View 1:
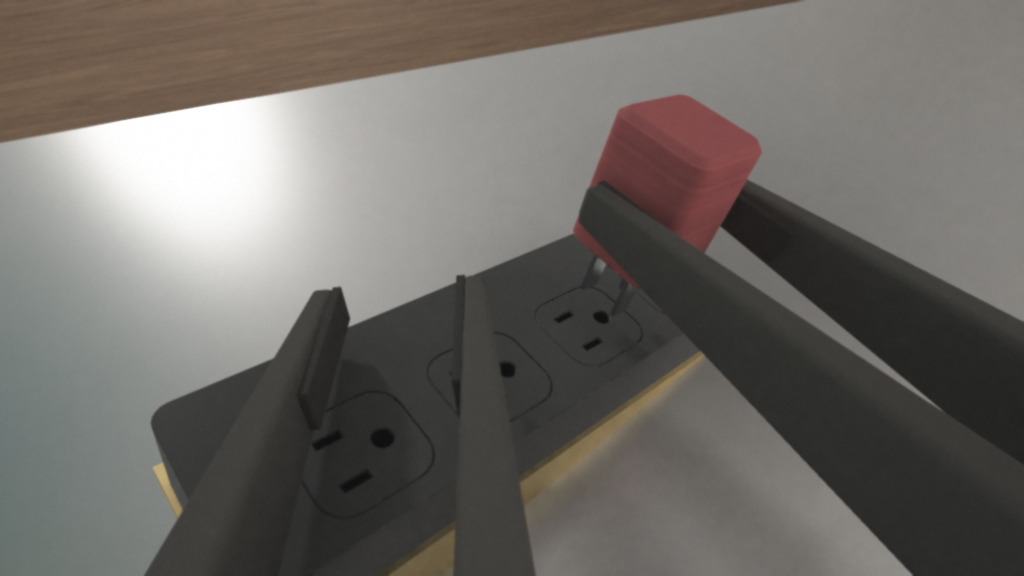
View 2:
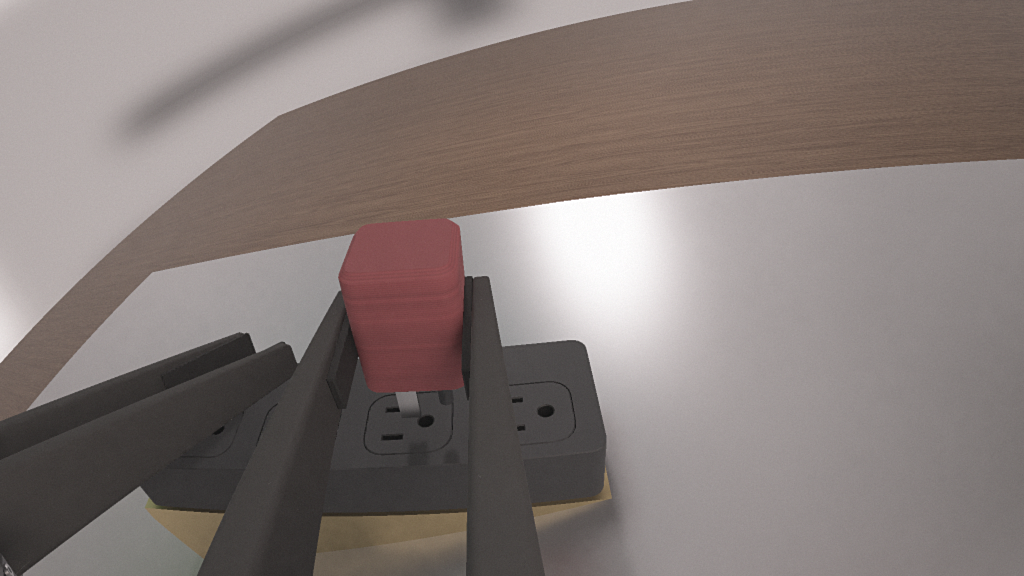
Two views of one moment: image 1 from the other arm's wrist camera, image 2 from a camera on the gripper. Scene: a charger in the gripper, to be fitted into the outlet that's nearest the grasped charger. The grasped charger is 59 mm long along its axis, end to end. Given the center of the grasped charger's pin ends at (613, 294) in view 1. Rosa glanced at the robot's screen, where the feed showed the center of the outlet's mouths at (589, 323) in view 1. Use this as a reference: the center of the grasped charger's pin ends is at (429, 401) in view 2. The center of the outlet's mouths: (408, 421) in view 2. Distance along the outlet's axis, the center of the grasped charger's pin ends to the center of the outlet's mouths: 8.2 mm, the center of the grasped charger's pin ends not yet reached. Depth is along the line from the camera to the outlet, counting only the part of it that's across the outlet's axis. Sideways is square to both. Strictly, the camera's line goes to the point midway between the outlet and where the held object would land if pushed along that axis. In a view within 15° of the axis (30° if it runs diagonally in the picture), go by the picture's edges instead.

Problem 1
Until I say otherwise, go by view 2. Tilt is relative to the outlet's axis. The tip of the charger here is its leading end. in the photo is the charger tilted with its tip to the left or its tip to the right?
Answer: left

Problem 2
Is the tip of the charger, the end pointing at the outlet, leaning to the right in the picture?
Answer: No

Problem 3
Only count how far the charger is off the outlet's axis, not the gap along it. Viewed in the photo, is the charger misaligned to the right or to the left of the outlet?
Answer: Right

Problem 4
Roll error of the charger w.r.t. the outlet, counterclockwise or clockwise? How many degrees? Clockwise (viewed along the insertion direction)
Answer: 0.0 degrees

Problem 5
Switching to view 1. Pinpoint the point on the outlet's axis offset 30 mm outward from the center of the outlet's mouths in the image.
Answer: (620, 251)

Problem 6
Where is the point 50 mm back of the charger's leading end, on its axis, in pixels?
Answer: (679, 155)

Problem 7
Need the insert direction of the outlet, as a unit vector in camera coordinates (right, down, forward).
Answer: [-0.20, 0.71, 0.67]

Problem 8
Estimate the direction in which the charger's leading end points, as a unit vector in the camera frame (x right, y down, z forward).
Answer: [-0.24, 0.73, 0.65]

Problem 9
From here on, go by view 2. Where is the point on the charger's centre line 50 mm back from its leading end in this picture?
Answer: (405, 273)

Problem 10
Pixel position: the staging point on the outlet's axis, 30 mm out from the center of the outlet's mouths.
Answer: (388, 355)

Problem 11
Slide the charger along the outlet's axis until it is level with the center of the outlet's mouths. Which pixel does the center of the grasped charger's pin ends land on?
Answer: (433, 418)

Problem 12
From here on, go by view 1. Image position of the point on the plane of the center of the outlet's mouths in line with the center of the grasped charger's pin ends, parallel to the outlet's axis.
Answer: (605, 312)

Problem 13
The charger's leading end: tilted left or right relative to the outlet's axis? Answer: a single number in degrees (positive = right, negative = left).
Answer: -1.2

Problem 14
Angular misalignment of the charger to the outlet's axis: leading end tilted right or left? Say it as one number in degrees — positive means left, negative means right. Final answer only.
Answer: 1.2
